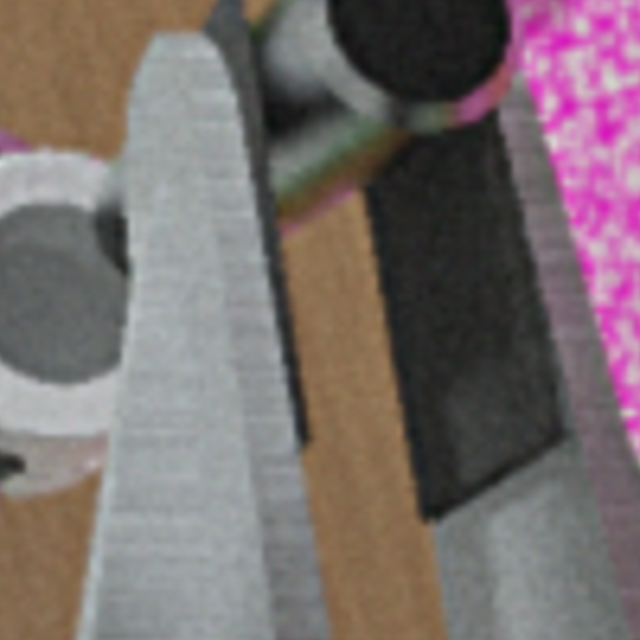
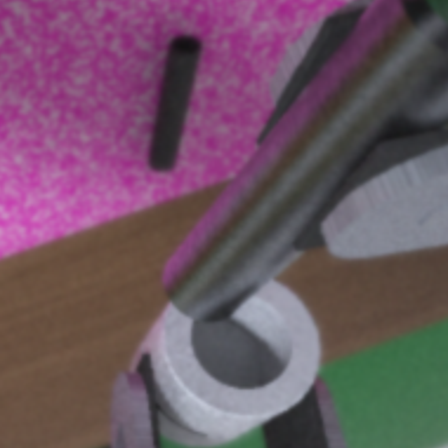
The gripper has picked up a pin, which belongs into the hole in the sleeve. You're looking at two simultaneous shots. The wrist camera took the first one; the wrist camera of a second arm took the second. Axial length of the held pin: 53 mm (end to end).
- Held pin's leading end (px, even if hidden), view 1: [164, 219]
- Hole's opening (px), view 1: [56, 291]
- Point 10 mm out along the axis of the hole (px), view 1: [81, 254]
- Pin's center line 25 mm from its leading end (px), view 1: [259, 142]
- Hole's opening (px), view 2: [241, 340]
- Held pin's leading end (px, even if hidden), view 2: [200, 286]
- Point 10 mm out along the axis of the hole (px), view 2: [268, 316]
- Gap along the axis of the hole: 3.3 mm
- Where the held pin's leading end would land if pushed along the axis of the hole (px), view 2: [193, 295]
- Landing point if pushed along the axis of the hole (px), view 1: [155, 232]
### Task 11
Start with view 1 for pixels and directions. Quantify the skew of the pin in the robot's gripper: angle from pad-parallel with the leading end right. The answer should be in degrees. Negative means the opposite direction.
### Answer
-1
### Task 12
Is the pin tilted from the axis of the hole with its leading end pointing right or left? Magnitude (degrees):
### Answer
0°
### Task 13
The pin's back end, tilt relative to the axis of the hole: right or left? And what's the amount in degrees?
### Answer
0°
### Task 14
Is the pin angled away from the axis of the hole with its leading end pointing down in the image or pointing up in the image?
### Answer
Up
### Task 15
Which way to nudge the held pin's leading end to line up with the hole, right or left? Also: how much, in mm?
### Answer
7.8 mm left
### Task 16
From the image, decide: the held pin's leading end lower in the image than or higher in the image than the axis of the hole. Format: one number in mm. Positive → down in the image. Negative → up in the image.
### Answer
-4.6
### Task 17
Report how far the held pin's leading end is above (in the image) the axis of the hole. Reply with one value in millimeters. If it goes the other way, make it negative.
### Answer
4.6
